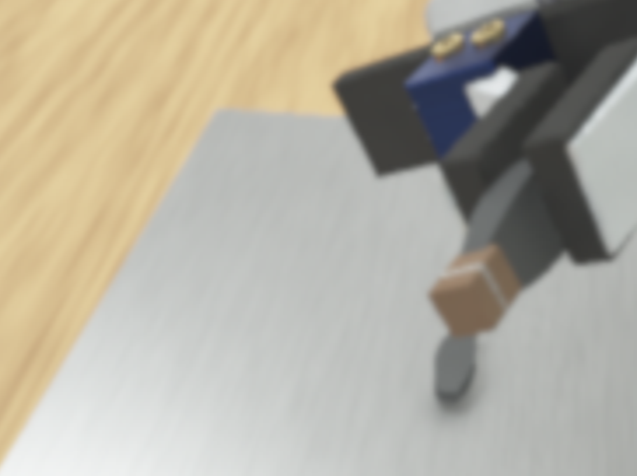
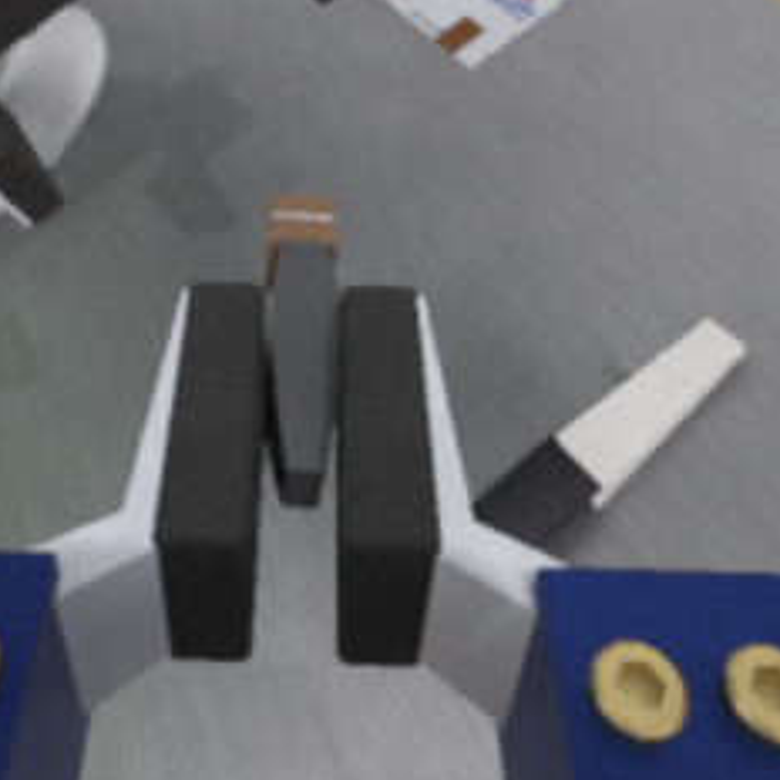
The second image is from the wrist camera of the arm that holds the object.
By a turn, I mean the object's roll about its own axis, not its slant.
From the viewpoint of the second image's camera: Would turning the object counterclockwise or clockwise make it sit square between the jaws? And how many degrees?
4° counterclockwise

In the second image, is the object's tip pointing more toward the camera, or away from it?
Away

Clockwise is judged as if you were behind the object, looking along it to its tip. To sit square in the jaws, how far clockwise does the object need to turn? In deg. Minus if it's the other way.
-4
